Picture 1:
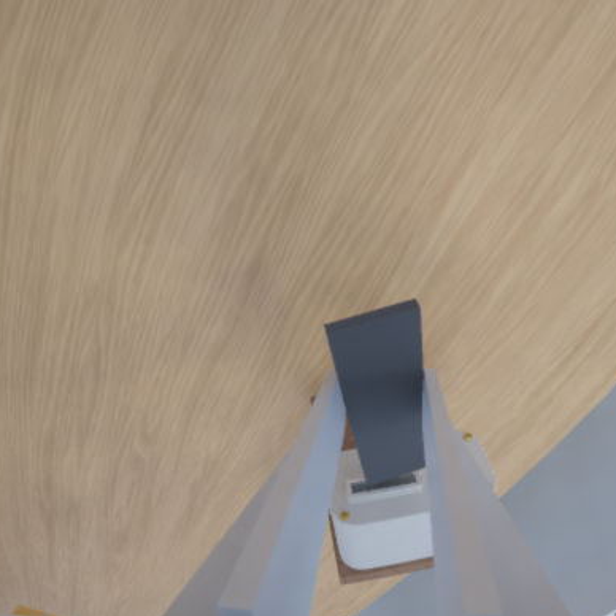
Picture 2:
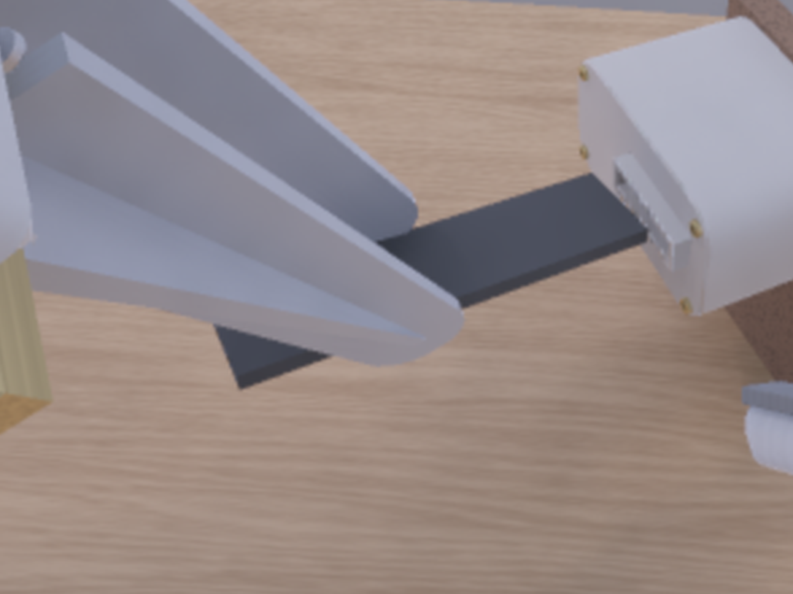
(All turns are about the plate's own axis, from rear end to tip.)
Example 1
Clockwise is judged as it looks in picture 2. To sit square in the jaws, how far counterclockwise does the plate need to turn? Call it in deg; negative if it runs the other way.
-19
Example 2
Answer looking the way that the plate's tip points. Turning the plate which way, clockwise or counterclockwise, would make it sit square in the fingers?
clockwise
